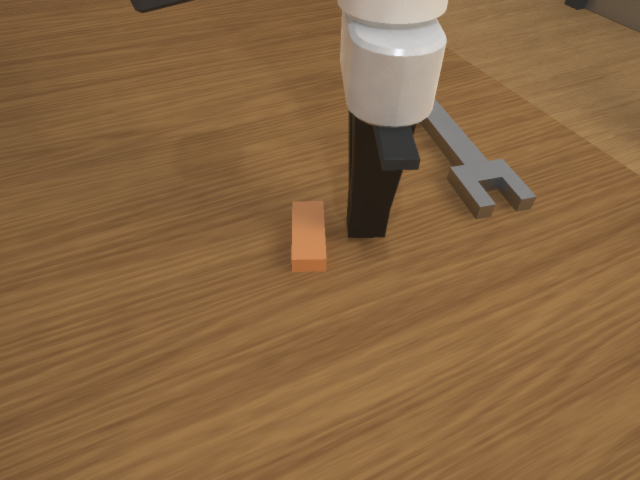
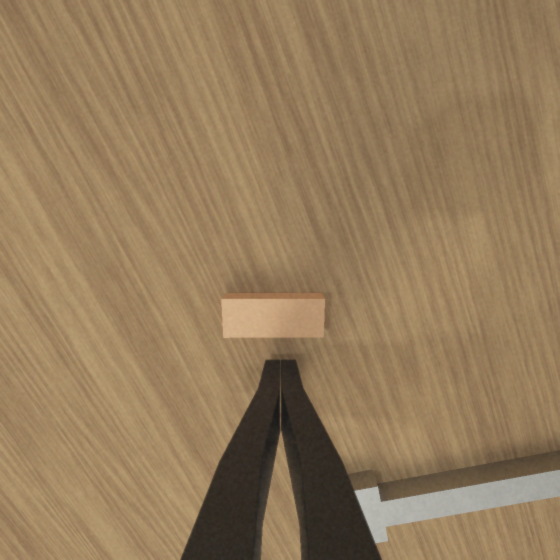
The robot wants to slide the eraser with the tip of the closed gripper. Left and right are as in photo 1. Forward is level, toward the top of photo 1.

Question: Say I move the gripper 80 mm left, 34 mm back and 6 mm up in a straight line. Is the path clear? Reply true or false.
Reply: false
